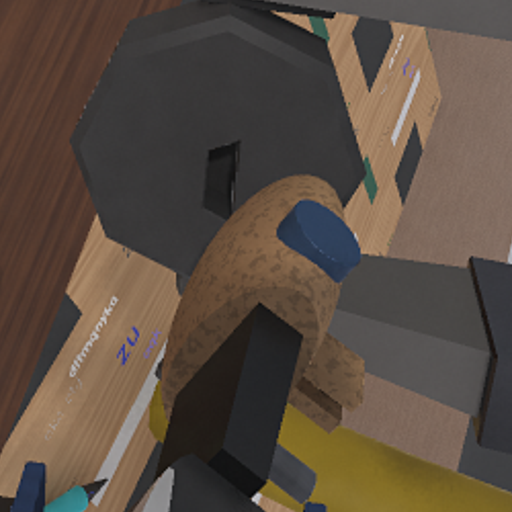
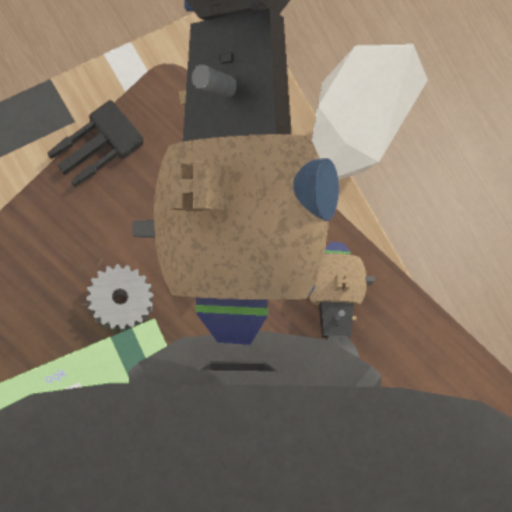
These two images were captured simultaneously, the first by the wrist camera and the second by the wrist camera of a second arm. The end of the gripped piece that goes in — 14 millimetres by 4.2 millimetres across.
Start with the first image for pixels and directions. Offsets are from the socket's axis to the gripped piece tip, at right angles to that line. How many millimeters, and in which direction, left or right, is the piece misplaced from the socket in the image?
9 mm, right
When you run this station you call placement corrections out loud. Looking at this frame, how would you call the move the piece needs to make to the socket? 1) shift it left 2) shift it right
1
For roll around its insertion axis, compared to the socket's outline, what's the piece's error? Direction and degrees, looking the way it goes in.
Clockwise 29°
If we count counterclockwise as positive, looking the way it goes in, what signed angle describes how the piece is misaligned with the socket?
-29°
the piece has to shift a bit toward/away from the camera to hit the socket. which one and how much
toward, 1 mm
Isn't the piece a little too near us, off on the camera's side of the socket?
No
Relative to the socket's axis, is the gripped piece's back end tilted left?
yes
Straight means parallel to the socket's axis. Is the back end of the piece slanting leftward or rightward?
It slants leftward.
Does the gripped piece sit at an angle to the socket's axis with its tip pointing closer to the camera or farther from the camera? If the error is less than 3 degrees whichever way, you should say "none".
none
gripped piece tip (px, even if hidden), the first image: (276, 212)
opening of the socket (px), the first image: (220, 182)
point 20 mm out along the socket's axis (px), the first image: (217, 256)
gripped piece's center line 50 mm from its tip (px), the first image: (202, 503)
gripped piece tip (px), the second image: (236, 343)
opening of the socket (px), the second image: (236, 365)
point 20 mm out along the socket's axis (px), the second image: (237, 260)
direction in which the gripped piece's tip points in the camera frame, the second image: [0.00, 0.97, 0.25]
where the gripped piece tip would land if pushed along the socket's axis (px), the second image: (236, 382)
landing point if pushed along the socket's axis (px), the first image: (274, 187)
